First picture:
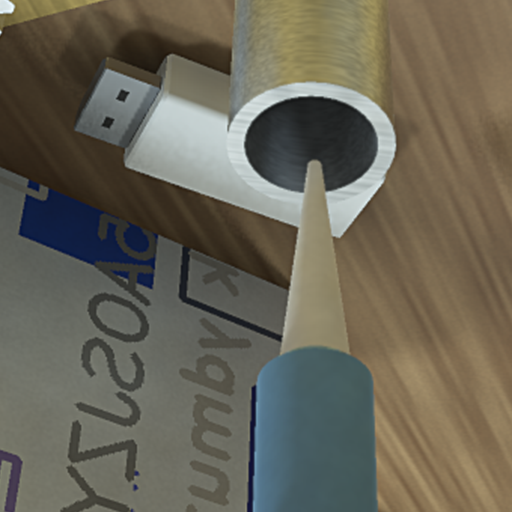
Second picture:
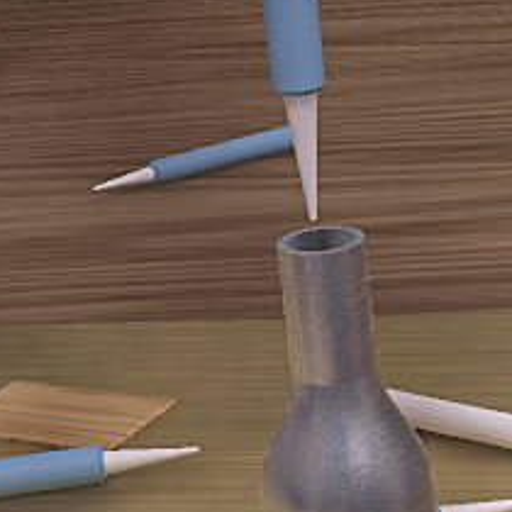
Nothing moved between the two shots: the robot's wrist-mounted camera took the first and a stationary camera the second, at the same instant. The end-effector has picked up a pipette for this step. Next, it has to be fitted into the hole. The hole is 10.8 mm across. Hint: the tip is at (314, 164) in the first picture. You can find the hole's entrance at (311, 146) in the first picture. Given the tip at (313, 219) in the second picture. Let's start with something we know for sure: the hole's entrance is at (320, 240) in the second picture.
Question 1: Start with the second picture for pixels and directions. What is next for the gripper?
It's lined up and straight, so push it straight in.
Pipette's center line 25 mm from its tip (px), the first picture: (315, 427)
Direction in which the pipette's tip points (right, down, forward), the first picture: [0.00, -0.76, 0.65]
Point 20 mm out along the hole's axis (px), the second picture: (307, 115)
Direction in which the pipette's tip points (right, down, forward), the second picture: [0.09, 0.95, 0.29]
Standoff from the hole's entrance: 3.2 mm
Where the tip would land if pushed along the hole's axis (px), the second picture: (315, 238)
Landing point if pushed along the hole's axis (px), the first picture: (314, 136)
